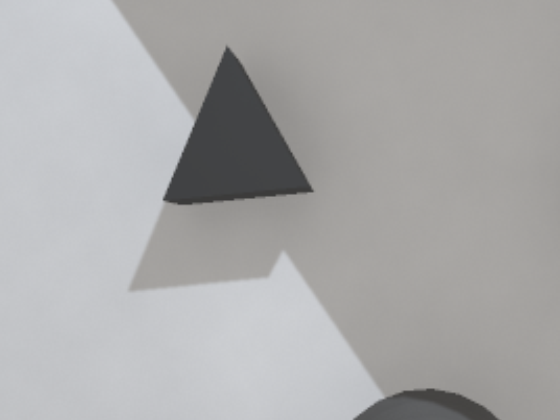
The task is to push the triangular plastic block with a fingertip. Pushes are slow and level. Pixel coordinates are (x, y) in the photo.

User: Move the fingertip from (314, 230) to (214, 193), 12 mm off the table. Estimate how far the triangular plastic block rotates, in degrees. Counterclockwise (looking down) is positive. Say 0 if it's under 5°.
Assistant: -11
